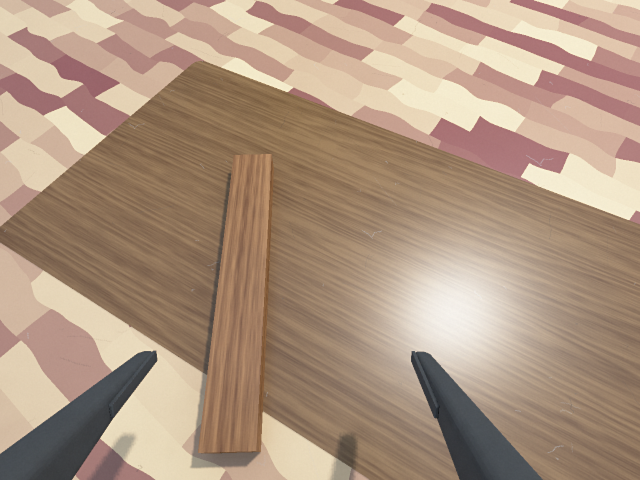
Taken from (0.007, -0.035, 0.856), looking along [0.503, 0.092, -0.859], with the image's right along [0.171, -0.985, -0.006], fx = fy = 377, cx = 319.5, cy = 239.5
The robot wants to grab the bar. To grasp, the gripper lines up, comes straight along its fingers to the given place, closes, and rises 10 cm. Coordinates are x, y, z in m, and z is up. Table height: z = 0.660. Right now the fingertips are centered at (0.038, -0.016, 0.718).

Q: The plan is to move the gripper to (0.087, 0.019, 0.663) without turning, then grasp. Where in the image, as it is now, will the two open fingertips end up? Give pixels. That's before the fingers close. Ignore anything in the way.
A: (168, 282) and (332, 282)

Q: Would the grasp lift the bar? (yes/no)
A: yes
